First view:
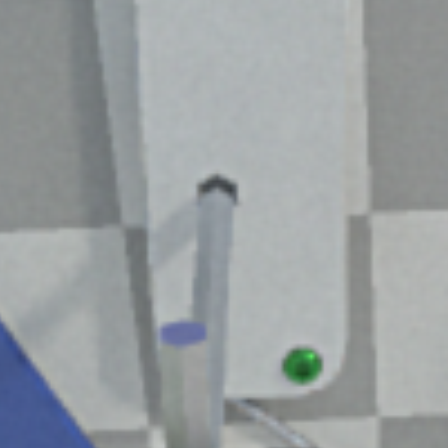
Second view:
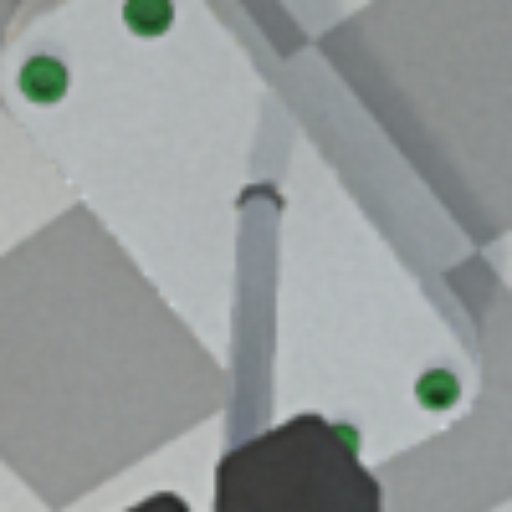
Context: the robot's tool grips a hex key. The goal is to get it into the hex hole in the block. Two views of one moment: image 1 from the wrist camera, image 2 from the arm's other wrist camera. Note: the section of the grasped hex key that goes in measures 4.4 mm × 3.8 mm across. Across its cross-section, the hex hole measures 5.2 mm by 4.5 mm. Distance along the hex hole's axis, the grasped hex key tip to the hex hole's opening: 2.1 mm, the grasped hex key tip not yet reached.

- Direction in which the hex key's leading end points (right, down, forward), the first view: [-0.01, -0.58, 0.81]
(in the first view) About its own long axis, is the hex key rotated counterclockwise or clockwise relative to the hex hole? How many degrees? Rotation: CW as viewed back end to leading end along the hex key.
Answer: Hard to tell from this view: somewhere between 15° clockwise and 16° counterclockwise. A closer look or another angle would help.
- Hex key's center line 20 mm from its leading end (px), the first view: (211, 291)
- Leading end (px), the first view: (217, 204)
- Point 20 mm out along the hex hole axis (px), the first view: (211, 281)
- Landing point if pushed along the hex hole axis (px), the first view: (217, 196)
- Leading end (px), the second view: (259, 212)
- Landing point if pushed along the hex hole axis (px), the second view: (260, 203)
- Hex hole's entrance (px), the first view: (216, 195)
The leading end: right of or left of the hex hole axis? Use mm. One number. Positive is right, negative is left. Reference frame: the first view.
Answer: 0.1
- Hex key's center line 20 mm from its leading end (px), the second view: (253, 314)
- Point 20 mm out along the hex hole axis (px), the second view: (255, 303)
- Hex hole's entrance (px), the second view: (261, 203)
